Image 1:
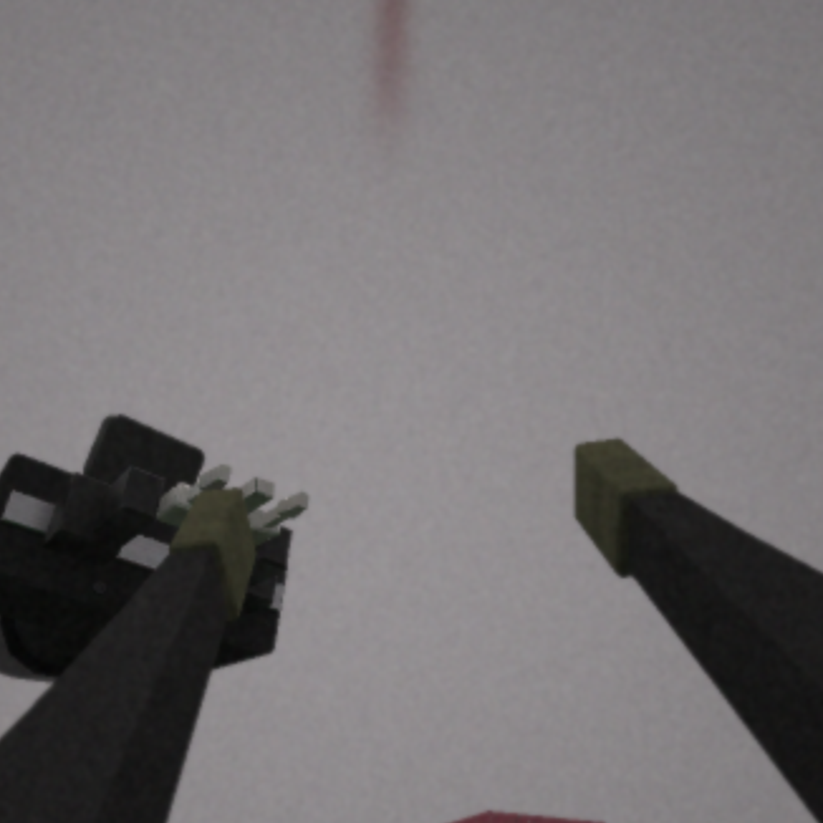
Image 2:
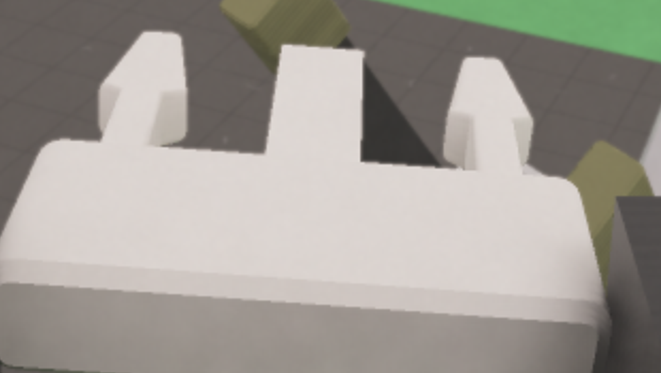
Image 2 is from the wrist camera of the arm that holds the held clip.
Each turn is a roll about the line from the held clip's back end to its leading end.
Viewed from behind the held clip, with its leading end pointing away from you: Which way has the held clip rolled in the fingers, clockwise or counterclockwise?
Clockwise

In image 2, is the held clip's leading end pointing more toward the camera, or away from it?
Away

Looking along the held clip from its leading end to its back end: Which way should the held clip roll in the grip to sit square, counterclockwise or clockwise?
Clockwise
